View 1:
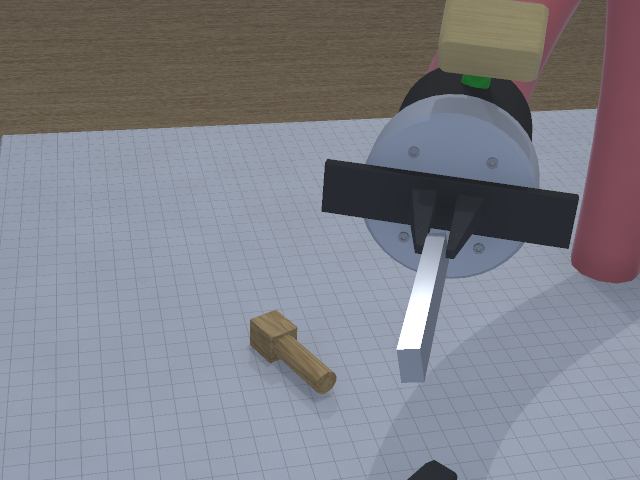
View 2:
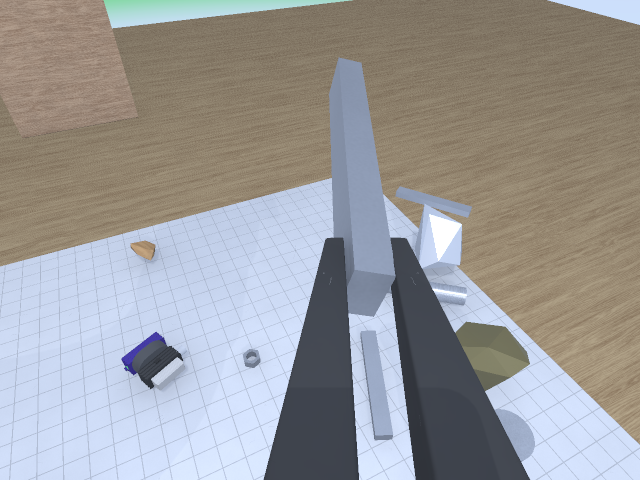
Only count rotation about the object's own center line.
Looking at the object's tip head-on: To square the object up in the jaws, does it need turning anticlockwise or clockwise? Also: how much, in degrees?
Clockwise, 13 degrees

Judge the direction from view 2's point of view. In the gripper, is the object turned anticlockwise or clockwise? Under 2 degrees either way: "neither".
Clockwise
